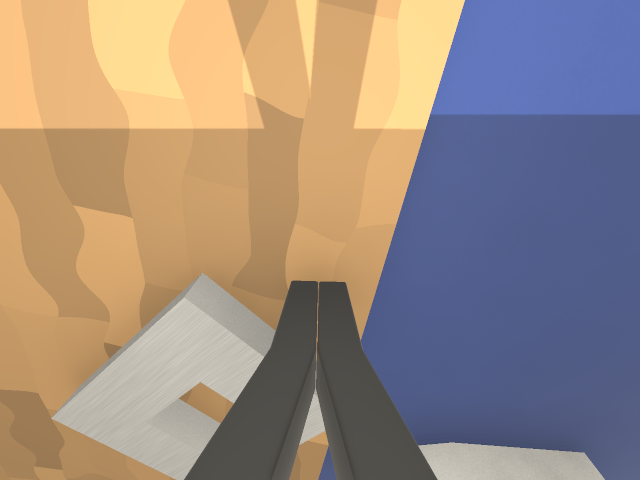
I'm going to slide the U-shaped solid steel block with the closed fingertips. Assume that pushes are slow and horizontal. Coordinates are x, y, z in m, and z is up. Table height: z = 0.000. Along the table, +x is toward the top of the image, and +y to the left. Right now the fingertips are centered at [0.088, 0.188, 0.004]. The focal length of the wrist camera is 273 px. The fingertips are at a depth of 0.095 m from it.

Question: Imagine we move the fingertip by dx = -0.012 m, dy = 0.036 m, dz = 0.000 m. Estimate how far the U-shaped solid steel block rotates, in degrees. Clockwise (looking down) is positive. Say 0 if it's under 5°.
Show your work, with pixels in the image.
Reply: The push goes from [318, 300] to [219, 326].
In the image, it goes mostly left.
The center of mass is at [195, 395]. Projected to the push's height, it's at [198, 389].
The push's line passes above the center of mass.
Pushing left, above the center of mass, turns it counterclockwise.
Answer: -13
